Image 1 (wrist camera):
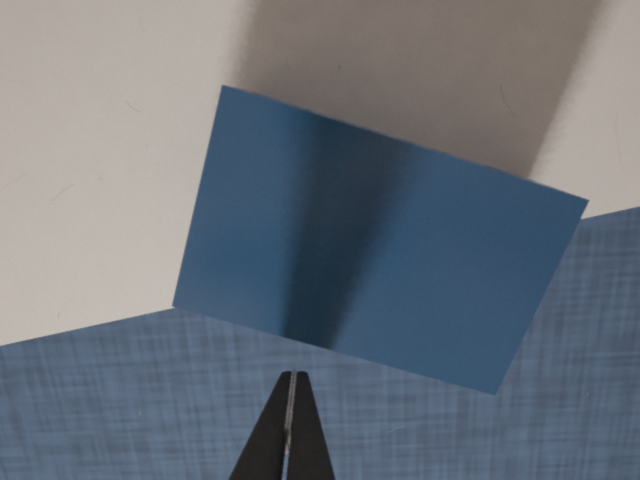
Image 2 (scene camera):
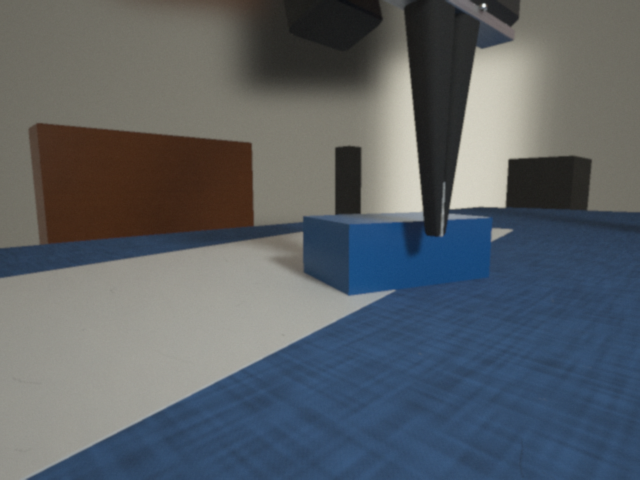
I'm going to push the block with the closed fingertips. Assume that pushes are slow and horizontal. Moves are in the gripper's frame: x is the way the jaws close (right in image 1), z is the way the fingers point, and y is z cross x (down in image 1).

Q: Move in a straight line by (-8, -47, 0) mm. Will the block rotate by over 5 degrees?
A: Yes.
